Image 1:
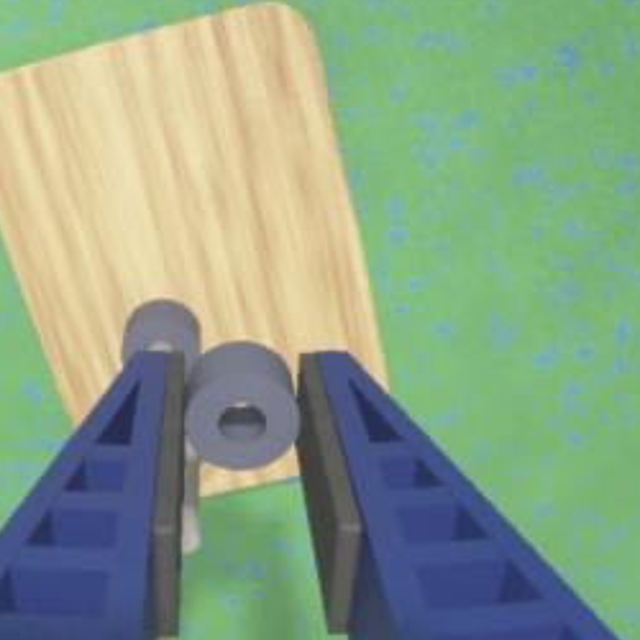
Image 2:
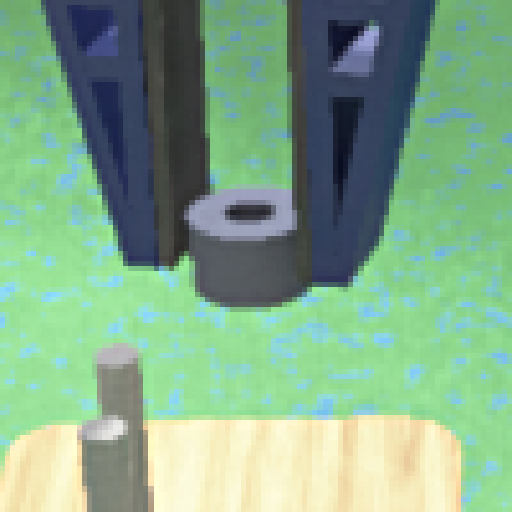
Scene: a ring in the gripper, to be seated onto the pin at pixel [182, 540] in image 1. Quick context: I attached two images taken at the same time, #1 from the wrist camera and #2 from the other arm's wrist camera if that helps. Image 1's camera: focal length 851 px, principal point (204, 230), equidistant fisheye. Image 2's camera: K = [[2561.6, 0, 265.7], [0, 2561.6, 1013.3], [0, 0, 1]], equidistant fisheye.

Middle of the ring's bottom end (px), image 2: (254, 283)

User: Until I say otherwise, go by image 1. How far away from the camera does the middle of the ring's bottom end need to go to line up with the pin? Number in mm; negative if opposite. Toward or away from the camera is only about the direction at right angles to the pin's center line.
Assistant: 33.4

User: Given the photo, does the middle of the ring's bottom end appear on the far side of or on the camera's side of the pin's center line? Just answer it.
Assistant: Camera's side
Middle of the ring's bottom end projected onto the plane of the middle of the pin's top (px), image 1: (238, 373)
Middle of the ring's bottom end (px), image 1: (239, 387)
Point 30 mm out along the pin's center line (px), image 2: (79, 209)
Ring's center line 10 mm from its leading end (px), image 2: (250, 215)
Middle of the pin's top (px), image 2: (101, 428)
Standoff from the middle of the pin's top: 4.4 mm
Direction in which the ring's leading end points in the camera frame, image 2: [0.05, 0.73, 0.68]

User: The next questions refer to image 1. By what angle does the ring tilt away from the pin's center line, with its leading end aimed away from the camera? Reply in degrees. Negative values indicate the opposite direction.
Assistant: 0
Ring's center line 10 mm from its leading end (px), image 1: (242, 422)

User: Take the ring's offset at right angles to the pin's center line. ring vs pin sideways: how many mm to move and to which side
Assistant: 9.4 mm, left

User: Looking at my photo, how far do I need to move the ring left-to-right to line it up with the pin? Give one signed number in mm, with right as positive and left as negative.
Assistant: -9.4 mm
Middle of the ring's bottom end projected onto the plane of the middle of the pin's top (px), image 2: (256, 312)
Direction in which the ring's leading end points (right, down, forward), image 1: [0.00, -0.33, 0.95]
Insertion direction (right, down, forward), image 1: [0.00, -0.33, 0.94]

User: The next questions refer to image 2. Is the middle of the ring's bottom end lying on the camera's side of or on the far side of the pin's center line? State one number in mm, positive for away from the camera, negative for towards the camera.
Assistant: 27.9
